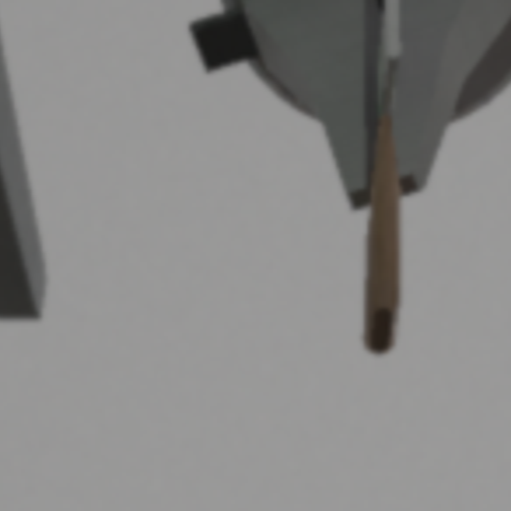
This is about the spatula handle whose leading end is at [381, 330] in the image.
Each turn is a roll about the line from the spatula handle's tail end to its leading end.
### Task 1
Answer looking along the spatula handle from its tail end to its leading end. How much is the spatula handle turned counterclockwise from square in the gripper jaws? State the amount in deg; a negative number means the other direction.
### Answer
24

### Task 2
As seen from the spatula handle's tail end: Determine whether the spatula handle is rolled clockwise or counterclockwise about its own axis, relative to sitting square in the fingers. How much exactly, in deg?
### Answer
Counterclockwise, 24°
